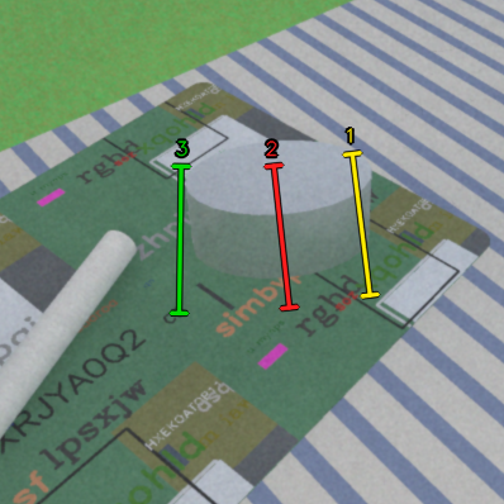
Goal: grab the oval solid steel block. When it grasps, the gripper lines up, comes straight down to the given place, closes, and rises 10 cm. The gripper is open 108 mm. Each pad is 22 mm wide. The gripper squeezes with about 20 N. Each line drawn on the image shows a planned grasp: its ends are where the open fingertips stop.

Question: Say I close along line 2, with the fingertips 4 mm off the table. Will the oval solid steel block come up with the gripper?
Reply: Yes
